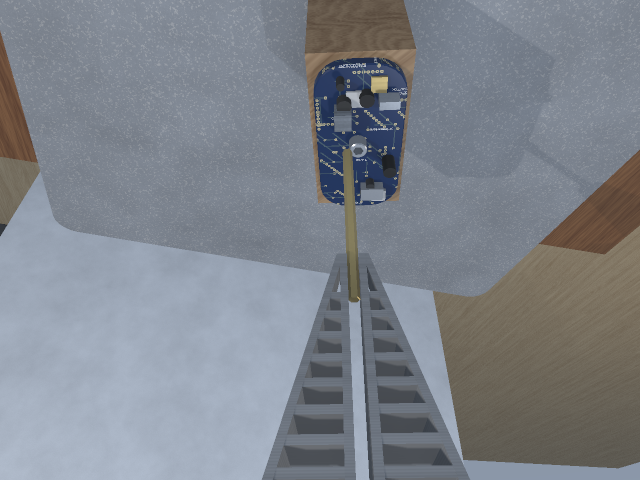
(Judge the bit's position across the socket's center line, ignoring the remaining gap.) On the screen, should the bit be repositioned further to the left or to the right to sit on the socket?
It should be repositioned further to the right.
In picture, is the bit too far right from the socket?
No
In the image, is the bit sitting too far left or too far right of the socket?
Left
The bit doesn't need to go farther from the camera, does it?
Yes, it does.
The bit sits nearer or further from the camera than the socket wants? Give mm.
Nearer, 2.3 mm.
